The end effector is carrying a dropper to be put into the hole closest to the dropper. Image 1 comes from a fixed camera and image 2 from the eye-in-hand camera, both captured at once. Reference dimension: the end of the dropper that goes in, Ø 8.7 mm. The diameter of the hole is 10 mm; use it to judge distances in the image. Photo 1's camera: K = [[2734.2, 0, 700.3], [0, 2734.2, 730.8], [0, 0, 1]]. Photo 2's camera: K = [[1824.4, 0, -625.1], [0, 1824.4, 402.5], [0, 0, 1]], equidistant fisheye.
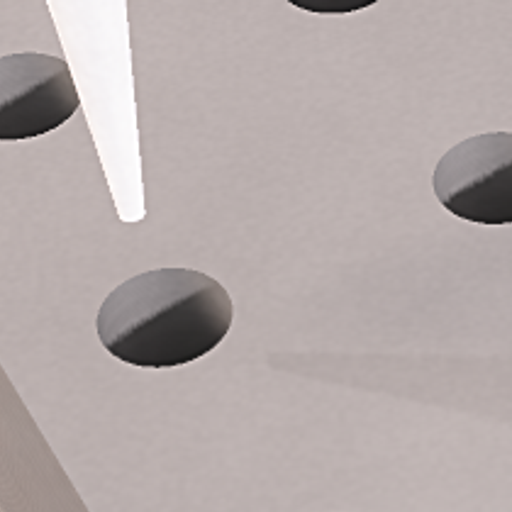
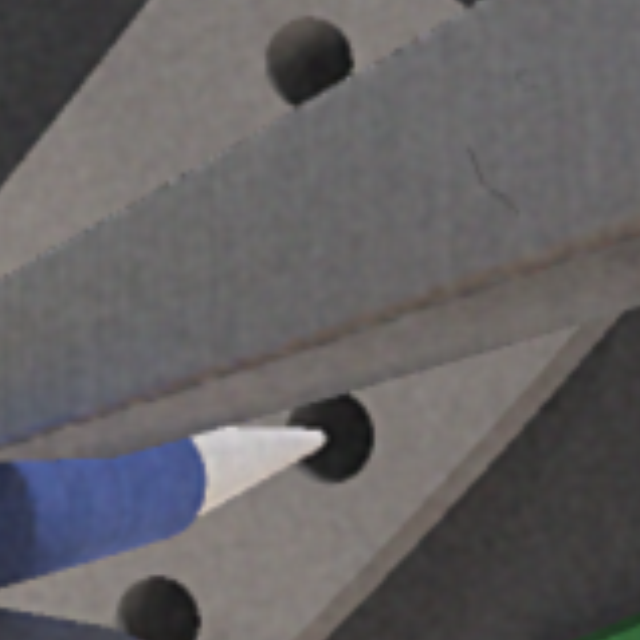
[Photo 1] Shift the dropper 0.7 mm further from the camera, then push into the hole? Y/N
No. Tilt the dropper's rear end 2.1 degrees to the left and 11.0 degrees nearer to the camera, pivoting on its leading end. Then make that move, and slide it straight in.
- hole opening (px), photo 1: [164, 317]
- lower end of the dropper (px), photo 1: [132, 214]
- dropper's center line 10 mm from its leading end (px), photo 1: [105, 88]
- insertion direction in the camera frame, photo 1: [0.02, 0.57, 0.82]
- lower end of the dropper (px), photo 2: [316, 438]
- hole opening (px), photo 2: [329, 436]
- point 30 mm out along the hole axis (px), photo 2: [266, 442]
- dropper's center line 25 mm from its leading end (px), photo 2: [212, 464]
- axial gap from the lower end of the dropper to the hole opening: 11.1 mm
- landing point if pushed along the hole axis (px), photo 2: [336, 436]
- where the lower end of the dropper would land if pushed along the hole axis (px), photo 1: [160, 324]

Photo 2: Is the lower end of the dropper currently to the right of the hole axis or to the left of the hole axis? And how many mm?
0.8 mm right

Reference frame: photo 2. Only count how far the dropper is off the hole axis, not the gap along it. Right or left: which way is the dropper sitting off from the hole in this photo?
right

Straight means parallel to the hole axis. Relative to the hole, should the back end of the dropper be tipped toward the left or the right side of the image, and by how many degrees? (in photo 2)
Toward the right side, 10.4 degrees

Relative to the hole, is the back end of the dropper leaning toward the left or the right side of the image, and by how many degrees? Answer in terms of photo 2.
Toward the left side, 10.4 degrees

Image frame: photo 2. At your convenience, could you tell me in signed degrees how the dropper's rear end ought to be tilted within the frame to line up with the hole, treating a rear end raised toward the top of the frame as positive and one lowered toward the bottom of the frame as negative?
+4.2°
